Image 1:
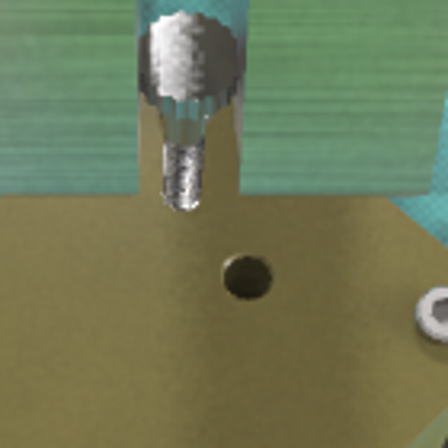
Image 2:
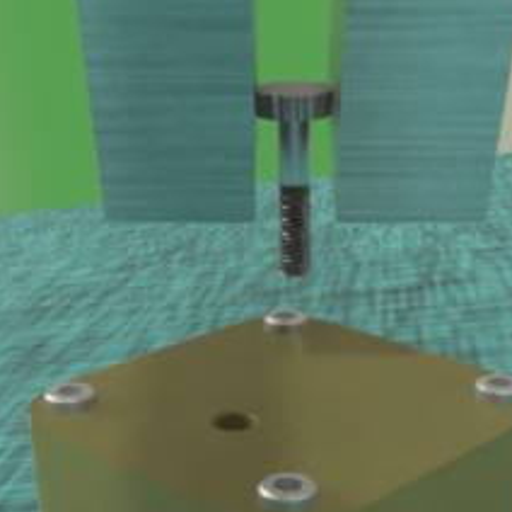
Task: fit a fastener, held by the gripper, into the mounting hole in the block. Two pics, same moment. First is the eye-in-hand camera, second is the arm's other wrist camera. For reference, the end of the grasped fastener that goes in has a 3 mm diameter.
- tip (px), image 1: (181, 195)
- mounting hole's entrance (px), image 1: (247, 276)
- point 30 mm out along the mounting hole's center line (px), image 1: (273, 60)
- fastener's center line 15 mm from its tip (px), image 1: (188, 69)
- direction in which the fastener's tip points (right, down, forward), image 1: [-0.02, 0.30, 0.95]
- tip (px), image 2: (295, 273)
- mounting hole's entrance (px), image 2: (233, 421)
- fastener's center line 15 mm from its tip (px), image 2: (293, 104)
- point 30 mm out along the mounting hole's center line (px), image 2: (227, 100)
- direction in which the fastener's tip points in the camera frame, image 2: [0.02, 0.85, 0.53]
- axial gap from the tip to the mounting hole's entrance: 15 mm
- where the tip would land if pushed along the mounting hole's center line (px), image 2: (293, 417)
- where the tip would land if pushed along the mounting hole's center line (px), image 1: (179, 285)
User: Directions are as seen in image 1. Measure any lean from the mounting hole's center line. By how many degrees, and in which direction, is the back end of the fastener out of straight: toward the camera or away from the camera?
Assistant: 2.1°, away from the camera
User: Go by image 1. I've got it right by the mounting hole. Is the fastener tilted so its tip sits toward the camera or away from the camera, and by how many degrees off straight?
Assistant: Tip toward the camera, 2.1°
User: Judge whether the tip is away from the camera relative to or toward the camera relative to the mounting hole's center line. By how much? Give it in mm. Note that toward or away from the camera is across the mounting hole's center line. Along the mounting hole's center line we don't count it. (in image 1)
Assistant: toward, 1 mm
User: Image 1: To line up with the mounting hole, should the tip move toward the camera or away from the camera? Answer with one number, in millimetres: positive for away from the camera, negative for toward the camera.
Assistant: +1
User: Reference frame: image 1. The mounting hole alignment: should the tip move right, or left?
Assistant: right
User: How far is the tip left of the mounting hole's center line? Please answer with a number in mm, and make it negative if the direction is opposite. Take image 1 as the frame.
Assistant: +6
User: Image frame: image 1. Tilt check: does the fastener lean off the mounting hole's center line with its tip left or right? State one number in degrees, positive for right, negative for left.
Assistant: -0.8
